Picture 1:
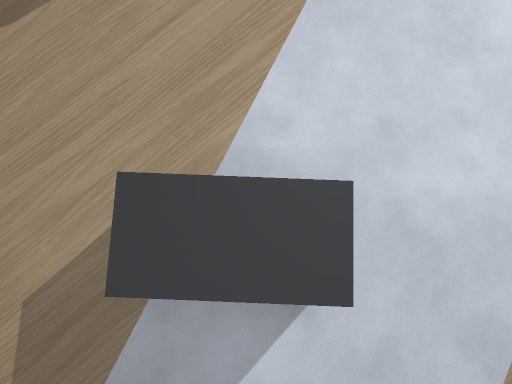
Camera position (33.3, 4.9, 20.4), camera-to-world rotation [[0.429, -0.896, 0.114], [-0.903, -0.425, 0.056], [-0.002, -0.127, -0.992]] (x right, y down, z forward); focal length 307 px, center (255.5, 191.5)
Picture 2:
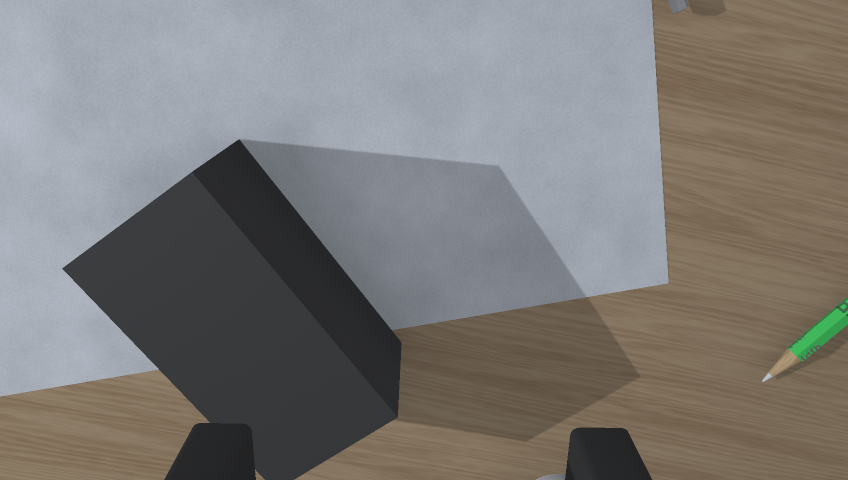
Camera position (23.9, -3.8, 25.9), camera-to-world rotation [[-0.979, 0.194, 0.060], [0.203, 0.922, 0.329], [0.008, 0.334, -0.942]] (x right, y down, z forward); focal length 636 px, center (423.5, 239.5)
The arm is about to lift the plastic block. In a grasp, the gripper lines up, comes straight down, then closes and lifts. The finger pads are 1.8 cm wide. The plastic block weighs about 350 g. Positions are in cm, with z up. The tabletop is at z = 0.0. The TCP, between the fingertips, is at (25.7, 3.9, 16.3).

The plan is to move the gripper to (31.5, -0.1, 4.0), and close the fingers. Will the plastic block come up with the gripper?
No.
